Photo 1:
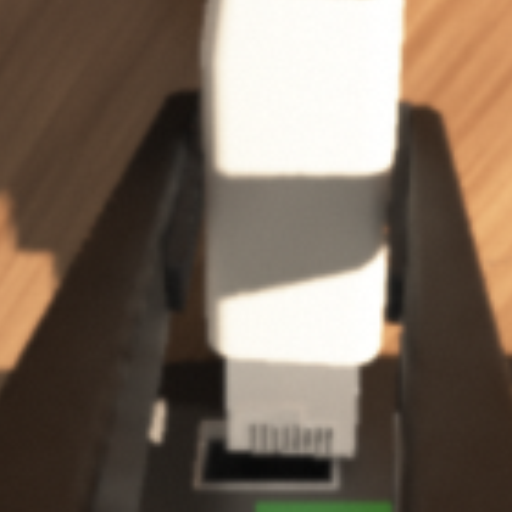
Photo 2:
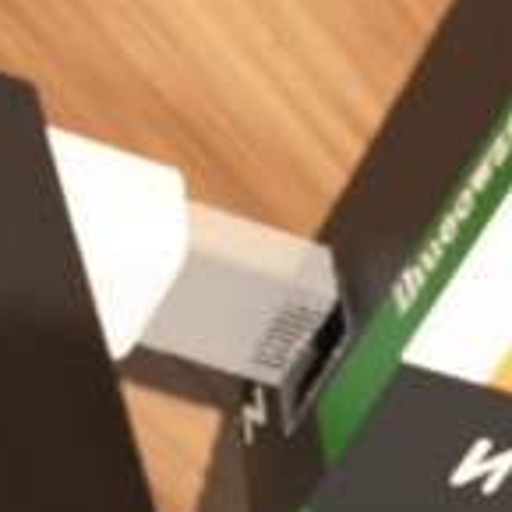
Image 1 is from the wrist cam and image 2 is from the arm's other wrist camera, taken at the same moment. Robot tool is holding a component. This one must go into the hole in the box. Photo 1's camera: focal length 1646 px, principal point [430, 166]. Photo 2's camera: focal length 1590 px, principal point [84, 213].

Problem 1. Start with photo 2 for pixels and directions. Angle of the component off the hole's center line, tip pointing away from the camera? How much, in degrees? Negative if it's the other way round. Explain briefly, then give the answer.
Tip at [304, 318]
10 mm back along its center line: [203, 284]
If it were straight, that would be at [201, 287]
The difference has a component of 0.8 px closer to the camera
At about 3.33 px/mm, that's 0.8 / 3.33 = 0.2 mm
Its tail end leans asin(0.2 / 10) = 1° that way, so its tip points farther from the camera
Final answer: 1
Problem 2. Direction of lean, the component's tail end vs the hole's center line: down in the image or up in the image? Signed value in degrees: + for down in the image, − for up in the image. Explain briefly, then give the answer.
Tip at [304, 318]
10 mm back along its center line: [203, 284]
If it were straight, that would be at [201, 287]
The difference has a component of 3.4 px up in the image
At about 11.36 px/mm, that's 3.4 / 11.36 = 0.3 mm
Its tail end leans asin(0.3 / 10) = 2° that way, so its tip points down in the image
Final answer: -2
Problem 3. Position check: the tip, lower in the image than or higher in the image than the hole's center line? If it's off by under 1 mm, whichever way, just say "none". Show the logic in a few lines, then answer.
Tip at [304, 318], hole at [313, 354]
Gap along the axis ≈ 1.8 mm
Pushed straight in, it lands at [322, 323]
Its miss has a component of 32.5 px up in the image
Scale that way ≈ 11.16 px/mm
Offset = 32.5 / 11.16 = 2.9 mm
Final answer: higher
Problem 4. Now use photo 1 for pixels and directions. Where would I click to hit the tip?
[293, 427]
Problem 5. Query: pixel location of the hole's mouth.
[268, 454]
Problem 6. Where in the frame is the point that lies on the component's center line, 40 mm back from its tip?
[302, 86]
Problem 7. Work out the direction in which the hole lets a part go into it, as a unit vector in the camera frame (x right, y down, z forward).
[-0.03, 0.78, 0.63]
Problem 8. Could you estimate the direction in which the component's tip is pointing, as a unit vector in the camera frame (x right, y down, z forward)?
[-0.07, 0.77, 0.63]
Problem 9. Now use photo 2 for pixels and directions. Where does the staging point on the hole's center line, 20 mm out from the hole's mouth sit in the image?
[104, 294]
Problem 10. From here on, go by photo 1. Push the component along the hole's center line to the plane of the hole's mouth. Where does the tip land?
[294, 440]
